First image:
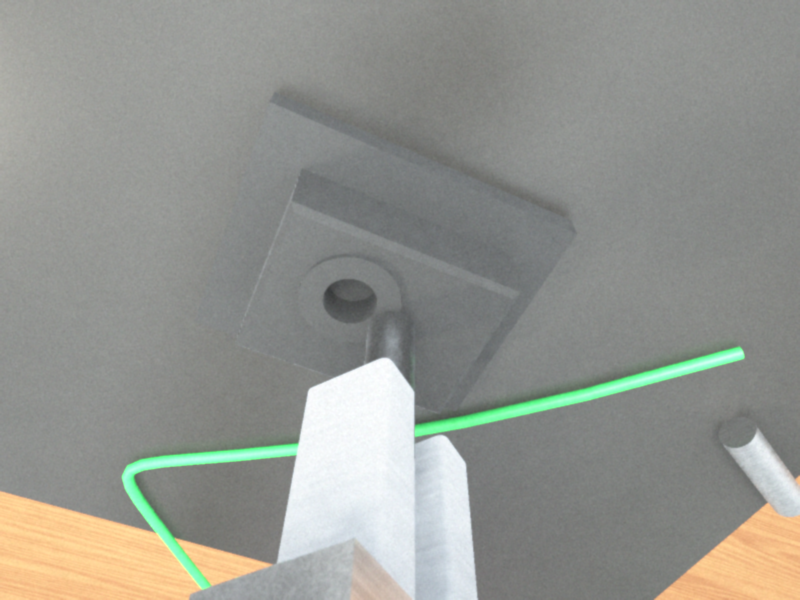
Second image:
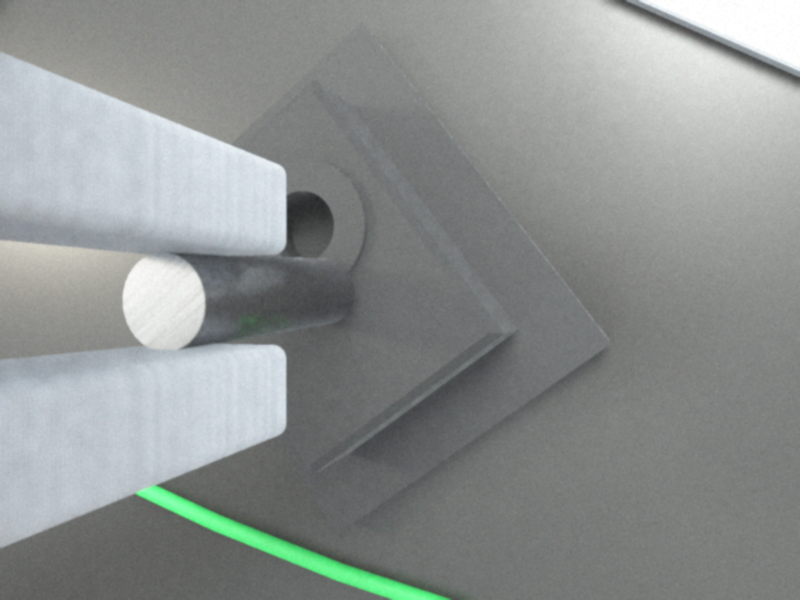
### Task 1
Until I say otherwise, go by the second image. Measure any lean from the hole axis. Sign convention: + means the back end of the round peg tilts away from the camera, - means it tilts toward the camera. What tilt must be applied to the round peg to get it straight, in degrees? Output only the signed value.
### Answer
-2

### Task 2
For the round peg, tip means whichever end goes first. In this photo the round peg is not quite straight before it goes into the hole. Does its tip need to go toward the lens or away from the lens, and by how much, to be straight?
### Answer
Away from the lens, 2°

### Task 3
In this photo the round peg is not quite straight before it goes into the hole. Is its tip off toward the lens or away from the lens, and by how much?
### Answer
Toward the lens, 2°

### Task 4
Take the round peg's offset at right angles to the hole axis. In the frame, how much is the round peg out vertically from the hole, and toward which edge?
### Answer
11 mm, toward the bottom edge

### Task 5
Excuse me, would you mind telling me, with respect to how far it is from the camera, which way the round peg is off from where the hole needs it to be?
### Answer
Too near the camera

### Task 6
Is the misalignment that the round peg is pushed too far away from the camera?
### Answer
No

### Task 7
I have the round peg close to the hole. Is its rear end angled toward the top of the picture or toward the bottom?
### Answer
Bottom

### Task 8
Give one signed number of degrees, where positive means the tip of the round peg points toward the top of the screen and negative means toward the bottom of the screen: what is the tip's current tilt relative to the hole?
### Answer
3
